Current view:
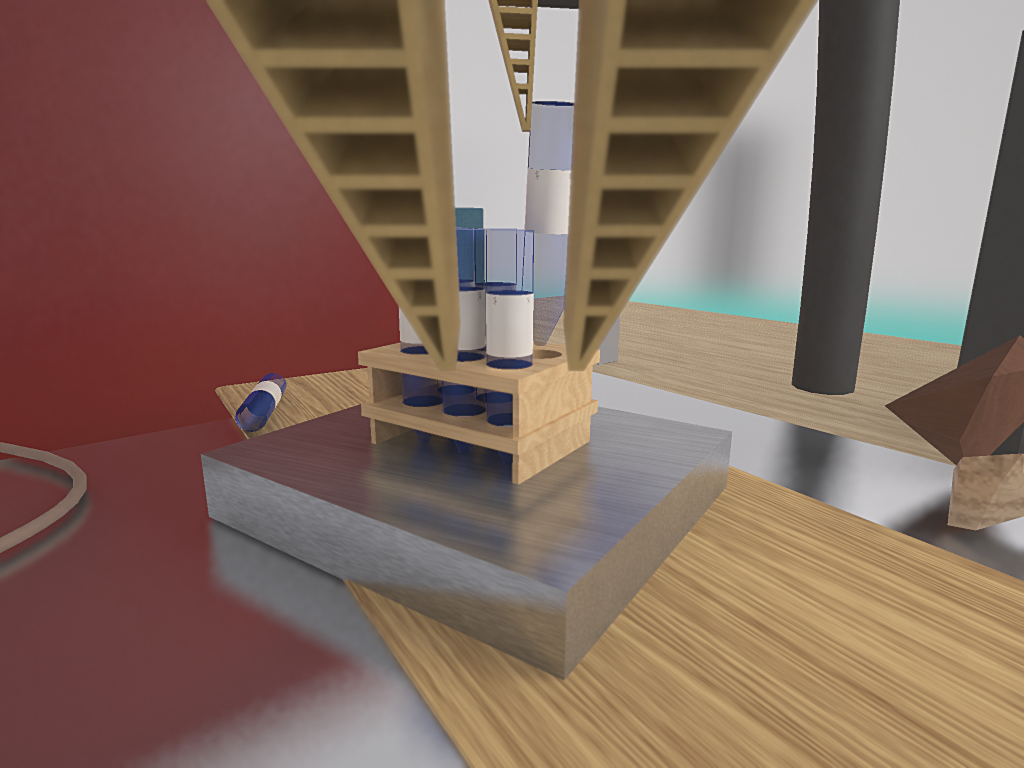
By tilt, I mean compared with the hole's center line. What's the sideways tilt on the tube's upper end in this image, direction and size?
Right, 2°
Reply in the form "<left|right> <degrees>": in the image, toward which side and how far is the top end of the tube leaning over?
right 2
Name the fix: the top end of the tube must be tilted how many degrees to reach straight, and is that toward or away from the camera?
4 degrees away from the camera
